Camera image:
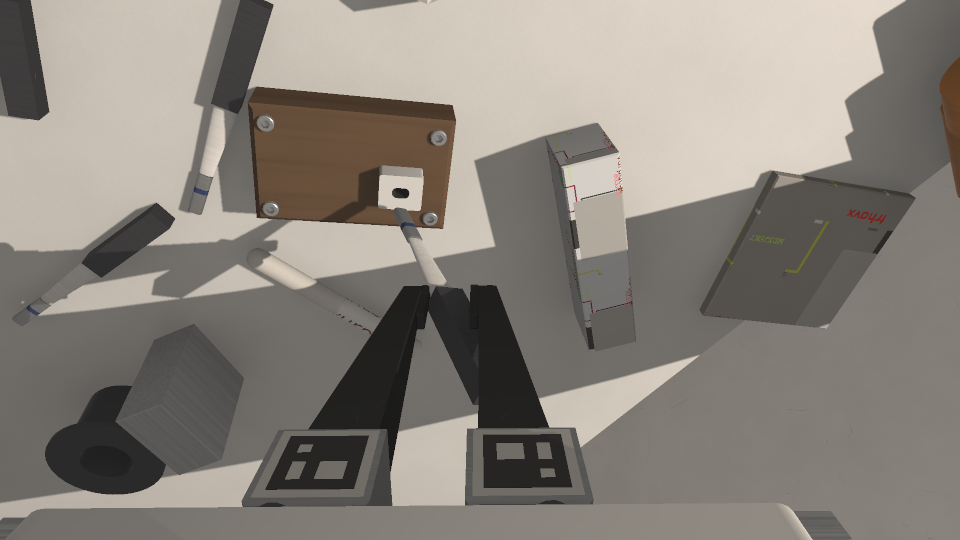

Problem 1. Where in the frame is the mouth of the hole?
(400, 193)
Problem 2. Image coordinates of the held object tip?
(400, 211)
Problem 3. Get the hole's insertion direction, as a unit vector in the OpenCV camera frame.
[-0.12, -0.57, 0.81]
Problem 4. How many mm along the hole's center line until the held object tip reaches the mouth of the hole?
7.2 mm
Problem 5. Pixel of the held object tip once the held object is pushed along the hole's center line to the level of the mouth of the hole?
(399, 201)
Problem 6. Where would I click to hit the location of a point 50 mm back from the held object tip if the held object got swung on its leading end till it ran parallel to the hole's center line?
(401, 304)
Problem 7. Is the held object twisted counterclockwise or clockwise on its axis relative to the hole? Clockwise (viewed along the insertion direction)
clockwise
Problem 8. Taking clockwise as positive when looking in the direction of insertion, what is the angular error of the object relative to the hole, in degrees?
16°
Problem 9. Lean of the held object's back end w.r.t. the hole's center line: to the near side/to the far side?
far side
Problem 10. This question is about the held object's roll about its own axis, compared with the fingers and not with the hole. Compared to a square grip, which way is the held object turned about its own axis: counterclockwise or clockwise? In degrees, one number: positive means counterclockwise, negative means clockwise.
-26
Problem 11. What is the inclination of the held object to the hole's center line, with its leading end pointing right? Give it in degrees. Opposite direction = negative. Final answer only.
-16
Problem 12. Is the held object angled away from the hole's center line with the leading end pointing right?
no
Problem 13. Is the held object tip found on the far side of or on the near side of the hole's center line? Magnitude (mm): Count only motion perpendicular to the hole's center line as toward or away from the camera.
far side, 3.0 mm
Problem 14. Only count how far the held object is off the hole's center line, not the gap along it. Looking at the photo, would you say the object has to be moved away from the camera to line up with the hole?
No
